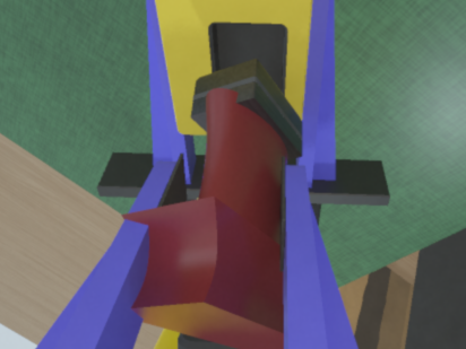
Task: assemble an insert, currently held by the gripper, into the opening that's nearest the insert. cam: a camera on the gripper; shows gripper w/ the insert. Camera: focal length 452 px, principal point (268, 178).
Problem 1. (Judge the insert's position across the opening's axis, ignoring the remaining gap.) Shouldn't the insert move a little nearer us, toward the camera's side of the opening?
Yes
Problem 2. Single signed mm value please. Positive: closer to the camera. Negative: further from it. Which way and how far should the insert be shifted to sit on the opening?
1.5
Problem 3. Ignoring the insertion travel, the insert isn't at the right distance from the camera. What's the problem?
It's too far from the camera.
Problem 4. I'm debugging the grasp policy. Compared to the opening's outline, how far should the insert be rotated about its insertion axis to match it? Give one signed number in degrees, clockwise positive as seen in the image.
27.0°
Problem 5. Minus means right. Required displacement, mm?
1.7 mm
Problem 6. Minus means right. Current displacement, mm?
-1.7 mm
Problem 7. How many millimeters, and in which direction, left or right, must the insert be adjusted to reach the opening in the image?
1.7 mm, left
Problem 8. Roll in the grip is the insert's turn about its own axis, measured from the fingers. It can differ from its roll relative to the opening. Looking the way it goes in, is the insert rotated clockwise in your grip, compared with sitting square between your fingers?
No
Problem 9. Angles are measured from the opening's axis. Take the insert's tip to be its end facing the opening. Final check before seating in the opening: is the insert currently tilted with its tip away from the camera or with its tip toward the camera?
It is tilted with its tip 15.0° toward the camera.
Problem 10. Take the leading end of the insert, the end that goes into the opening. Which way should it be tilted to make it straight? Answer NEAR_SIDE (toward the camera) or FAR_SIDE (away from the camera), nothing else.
FAR_SIDE
